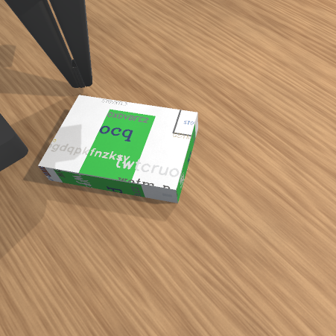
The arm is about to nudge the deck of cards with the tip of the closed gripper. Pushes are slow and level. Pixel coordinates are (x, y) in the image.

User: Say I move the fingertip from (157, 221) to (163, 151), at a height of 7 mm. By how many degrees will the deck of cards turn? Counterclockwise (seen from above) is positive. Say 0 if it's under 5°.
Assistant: 33
